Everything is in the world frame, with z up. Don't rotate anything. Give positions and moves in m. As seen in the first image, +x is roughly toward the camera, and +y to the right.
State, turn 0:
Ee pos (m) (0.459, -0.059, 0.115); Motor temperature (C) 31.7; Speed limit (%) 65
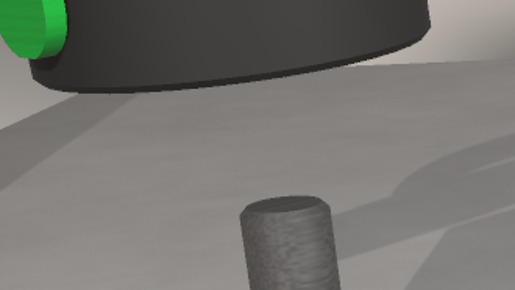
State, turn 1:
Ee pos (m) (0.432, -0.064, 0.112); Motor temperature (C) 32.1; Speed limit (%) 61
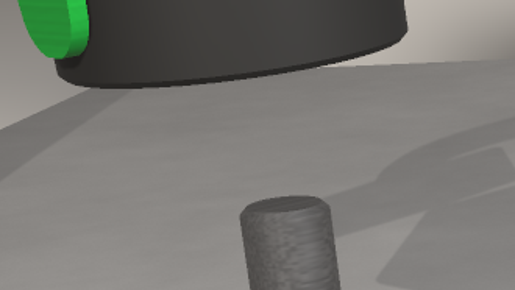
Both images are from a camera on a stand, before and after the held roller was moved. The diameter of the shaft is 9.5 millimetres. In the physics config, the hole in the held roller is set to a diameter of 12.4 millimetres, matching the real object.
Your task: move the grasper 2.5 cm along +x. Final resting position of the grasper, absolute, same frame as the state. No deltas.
(0.457, -0.064, 0.112)

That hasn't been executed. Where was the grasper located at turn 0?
(0.459, -0.059, 0.115)
